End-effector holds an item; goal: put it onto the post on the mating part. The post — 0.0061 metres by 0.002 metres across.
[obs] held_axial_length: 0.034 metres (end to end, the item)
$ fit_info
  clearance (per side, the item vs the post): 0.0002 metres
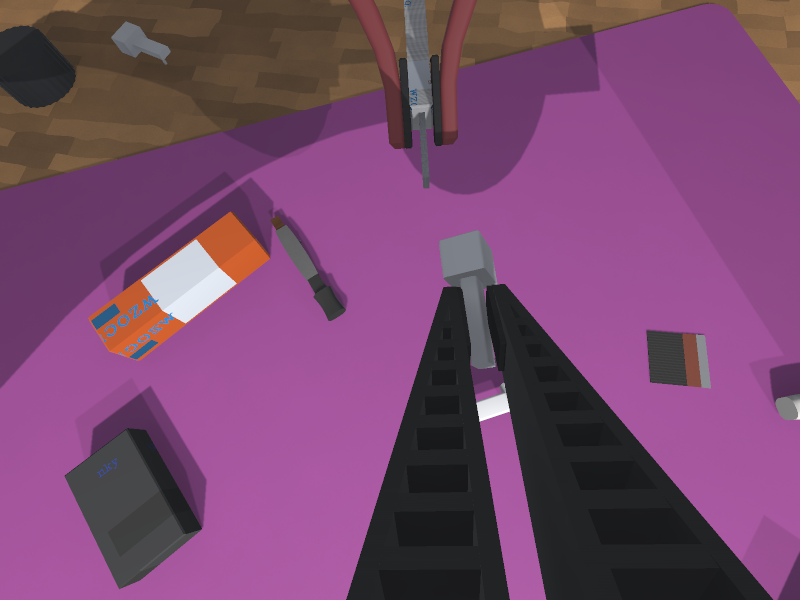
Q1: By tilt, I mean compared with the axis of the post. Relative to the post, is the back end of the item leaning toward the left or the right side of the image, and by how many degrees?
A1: Toward the right side, 3 degrees
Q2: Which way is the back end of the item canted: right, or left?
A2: It's canted right.
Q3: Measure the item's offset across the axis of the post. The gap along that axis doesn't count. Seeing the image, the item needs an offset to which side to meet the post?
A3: The left
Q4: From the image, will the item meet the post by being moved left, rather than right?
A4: Yes
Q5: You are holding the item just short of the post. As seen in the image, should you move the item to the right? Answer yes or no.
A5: No
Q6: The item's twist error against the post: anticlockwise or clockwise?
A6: The twist error is anticlockwise.
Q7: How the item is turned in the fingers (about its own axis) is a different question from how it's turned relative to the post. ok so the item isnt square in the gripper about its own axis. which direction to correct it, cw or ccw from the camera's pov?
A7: cw
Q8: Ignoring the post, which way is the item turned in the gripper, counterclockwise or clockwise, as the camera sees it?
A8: It's turned counterclockwise in the gripper.
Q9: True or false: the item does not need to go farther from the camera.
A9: False
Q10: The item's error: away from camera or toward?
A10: Toward the camera.
